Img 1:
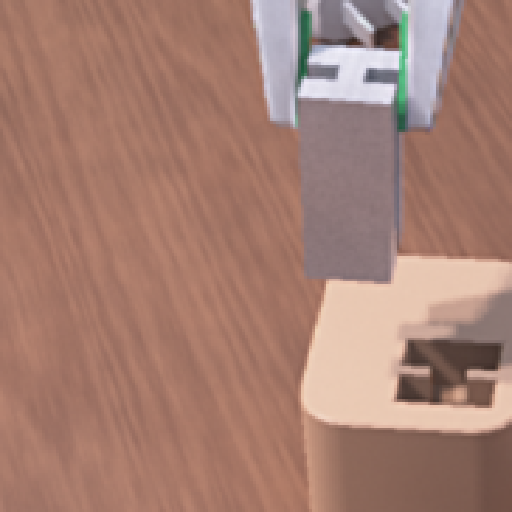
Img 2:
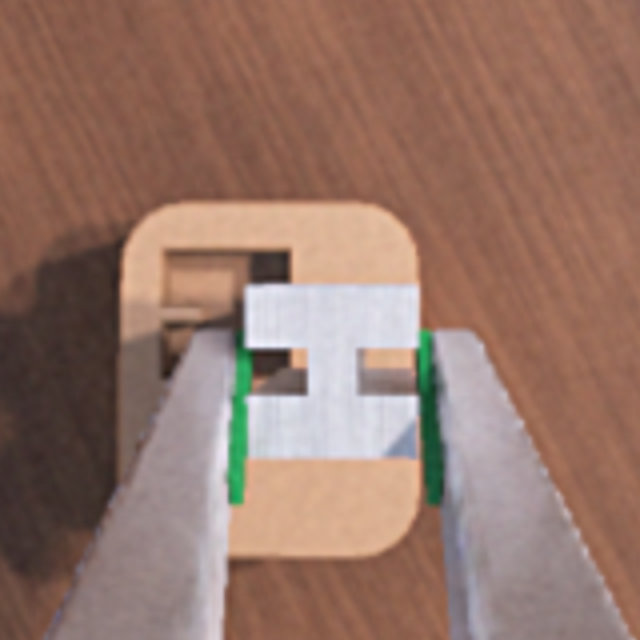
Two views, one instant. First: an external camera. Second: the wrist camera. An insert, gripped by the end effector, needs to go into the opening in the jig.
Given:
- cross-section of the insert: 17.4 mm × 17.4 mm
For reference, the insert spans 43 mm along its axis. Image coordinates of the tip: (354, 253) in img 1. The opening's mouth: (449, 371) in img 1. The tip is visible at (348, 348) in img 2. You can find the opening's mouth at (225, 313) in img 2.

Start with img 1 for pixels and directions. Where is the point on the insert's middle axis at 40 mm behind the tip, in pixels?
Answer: (351, 85)
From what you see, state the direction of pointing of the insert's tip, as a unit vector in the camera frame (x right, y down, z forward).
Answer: [0.01, 0.72, 0.69]
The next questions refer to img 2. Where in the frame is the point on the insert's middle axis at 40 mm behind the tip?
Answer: (333, 369)
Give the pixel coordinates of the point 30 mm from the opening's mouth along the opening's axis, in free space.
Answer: (204, 317)
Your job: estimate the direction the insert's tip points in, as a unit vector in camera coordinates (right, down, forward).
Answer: [0.07, 0.05, 1.00]
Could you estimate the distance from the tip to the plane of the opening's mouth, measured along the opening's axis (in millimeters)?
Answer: 26.2 mm
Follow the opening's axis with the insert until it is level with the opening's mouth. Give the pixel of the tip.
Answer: (347, 340)
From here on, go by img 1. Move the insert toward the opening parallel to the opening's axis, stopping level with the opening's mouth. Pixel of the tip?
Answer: (361, 352)
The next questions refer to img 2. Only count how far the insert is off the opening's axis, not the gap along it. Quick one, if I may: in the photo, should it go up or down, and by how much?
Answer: Up, 4.2 mm
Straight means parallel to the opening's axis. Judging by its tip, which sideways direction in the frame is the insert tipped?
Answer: Right
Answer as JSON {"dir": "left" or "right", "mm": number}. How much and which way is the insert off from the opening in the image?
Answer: {"dir": "right", "mm": 18.8}
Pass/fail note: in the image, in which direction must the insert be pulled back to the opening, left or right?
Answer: Left
